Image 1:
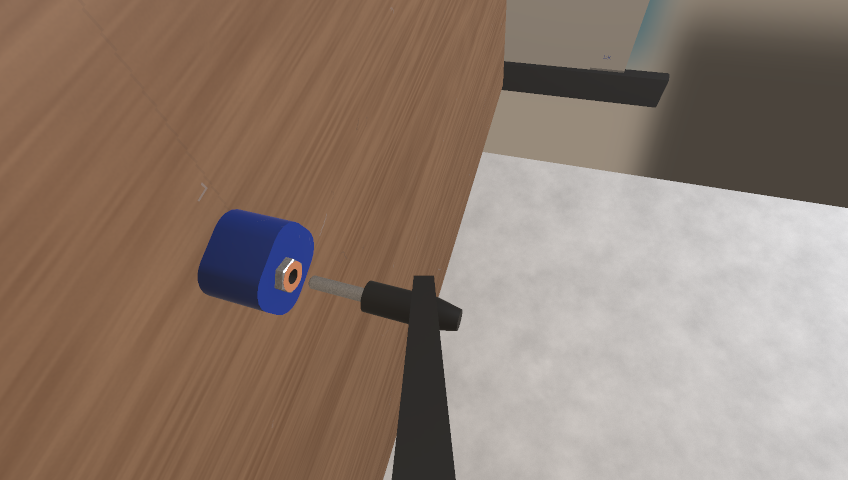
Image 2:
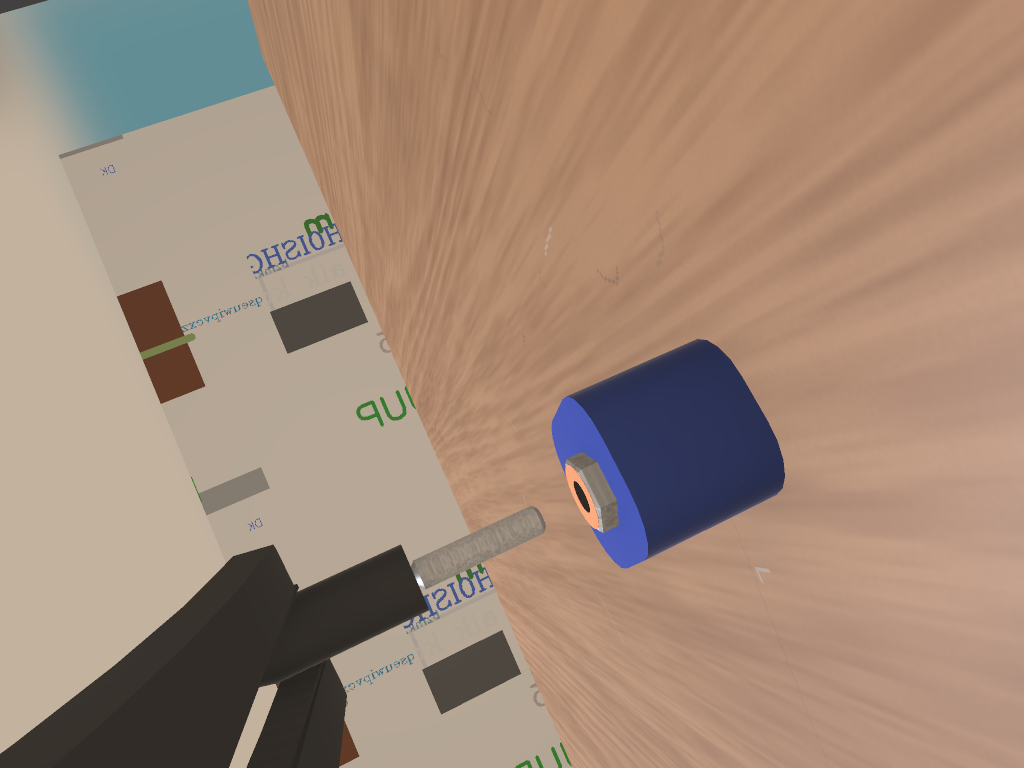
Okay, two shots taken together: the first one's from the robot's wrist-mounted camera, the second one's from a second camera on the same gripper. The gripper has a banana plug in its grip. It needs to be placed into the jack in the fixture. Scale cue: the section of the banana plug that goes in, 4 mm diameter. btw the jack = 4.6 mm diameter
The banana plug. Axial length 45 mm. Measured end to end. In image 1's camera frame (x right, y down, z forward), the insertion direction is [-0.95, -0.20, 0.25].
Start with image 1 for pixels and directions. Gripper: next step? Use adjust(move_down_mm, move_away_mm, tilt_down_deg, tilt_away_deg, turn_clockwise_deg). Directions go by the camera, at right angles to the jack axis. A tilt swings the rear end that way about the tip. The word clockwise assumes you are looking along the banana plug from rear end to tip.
adjust(-0.1, 0.2, 0, 0, 0)
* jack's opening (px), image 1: [293, 276]
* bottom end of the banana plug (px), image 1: [311, 281]
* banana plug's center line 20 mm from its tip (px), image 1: [373, 297]
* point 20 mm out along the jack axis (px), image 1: [354, 292]
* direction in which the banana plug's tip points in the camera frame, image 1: [-0.95, -0.20, 0.25]
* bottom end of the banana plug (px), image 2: [541, 517]
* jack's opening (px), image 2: [582, 496]
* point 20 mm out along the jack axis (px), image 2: [445, 561]
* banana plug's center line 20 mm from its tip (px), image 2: [400, 583]
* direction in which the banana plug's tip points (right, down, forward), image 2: [0.90, -0.39, 0.20]
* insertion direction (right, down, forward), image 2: [0.90, -0.39, 0.20]
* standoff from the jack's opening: 6.3 mm
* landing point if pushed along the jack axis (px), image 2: [582, 498]
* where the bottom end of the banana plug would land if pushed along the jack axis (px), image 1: [292, 276]
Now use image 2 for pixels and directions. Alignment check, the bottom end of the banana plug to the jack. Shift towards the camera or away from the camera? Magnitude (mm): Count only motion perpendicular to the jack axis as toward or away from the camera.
0.1 mm away
